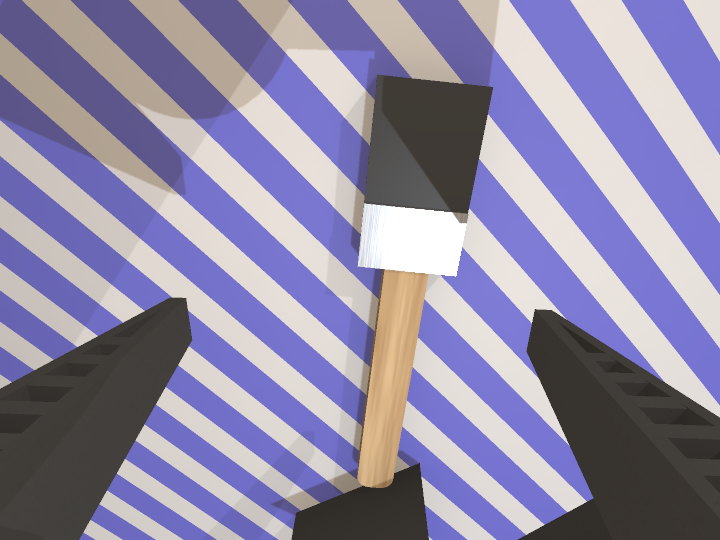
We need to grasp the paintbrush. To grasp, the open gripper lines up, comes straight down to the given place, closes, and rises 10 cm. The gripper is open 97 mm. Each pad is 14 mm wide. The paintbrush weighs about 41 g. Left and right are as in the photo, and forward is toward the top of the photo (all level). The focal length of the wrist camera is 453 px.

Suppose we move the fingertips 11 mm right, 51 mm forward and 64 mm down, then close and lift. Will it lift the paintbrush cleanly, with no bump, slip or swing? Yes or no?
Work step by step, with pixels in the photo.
Open fingertips: (263, 114) and (526, 121)
Their height above the table: 4 mm
Way in: clear.
The fingers overlap it by 8 mm from their tips.
Width at the pads: 39 mm
Once gripped, the pads press on it head-on.
Weight: about 41 g
Center of mass: (403, 281), 66 mm horizontally from the middle of where it's gripped
The pads can hold that.
Answer: Yes

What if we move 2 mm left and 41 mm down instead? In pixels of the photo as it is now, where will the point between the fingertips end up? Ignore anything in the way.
(357, 267)

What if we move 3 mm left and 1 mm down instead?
(347, 323)

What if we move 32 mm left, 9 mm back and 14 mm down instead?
(260, 326)

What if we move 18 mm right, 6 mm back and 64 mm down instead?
(405, 260)
